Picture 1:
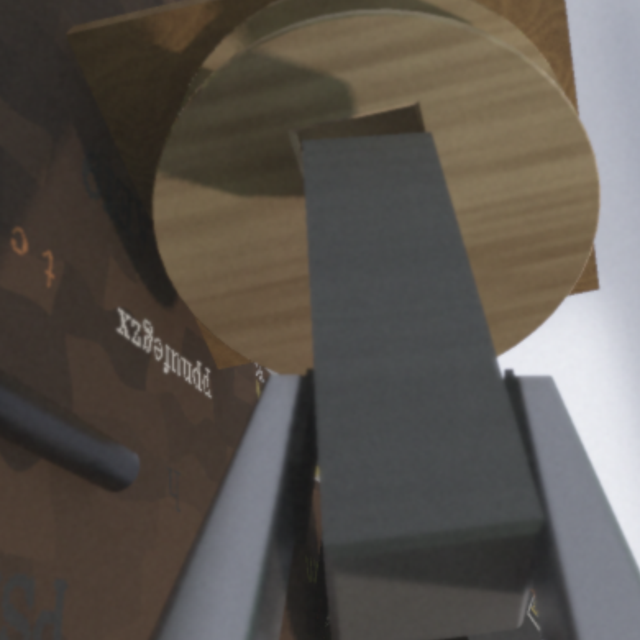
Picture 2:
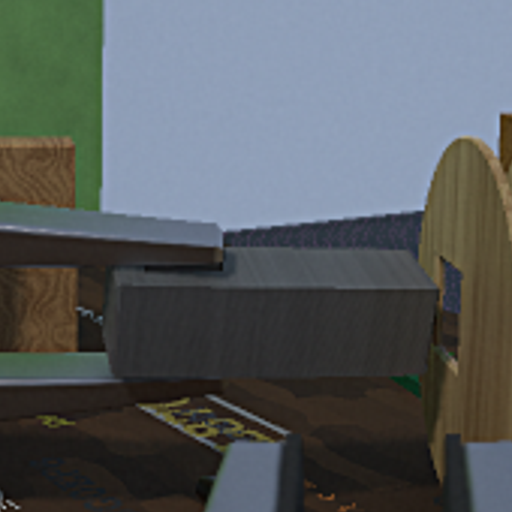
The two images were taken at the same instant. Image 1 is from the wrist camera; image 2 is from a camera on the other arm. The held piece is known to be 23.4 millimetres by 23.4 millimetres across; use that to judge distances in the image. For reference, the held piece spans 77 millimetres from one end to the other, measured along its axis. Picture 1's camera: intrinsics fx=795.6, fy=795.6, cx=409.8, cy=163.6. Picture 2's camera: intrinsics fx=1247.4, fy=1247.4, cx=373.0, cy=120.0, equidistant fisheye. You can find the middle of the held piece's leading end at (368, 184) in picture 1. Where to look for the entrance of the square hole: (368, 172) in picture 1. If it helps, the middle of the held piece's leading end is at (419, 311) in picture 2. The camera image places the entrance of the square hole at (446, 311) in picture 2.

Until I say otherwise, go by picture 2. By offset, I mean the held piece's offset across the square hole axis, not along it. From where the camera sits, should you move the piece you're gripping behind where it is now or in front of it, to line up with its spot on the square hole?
In front
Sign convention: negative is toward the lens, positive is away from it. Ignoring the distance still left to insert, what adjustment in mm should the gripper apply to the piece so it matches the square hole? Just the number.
-1.1
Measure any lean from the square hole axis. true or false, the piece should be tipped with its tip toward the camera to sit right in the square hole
true
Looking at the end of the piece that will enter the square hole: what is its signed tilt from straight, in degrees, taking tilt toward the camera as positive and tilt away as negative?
-8°
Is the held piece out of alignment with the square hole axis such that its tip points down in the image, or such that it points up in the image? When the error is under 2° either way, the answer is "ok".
ok
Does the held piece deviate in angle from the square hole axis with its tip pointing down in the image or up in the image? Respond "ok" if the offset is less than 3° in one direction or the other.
ok
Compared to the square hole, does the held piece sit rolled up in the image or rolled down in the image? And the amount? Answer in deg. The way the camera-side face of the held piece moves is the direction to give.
12° down
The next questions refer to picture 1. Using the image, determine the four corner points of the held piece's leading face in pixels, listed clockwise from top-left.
(307, 141), (425, 133), (422, 223), (314, 232)
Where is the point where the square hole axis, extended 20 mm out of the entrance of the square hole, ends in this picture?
(371, 229)
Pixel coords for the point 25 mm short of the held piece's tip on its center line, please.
(382, 276)
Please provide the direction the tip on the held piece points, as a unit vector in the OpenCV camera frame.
[-0.14, -0.58, 0.80]
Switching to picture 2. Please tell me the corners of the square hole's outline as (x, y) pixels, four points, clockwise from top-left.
(436, 256), (460, 275), (456, 370), (432, 345)
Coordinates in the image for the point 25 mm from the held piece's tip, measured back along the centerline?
(322, 311)
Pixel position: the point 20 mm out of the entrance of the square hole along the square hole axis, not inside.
(367, 313)
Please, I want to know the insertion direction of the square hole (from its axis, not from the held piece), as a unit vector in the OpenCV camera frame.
[0.98, 0.01, 0.20]
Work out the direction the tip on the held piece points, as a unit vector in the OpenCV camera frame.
[0.95, 0.05, 0.32]
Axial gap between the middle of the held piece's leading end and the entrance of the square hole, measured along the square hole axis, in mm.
6.6 mm
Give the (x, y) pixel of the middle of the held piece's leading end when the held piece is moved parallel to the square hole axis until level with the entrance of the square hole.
(444, 310)
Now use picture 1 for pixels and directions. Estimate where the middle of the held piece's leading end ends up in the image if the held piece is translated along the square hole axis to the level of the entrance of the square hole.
(367, 167)
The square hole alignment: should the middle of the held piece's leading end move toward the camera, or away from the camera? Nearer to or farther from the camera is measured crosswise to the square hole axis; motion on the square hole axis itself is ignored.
Away
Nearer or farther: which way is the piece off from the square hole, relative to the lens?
Nearer
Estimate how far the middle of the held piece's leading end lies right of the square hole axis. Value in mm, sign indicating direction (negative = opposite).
-0.2
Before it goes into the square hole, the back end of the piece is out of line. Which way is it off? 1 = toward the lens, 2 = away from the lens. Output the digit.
2
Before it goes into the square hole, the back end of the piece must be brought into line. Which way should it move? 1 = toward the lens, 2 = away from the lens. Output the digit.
1
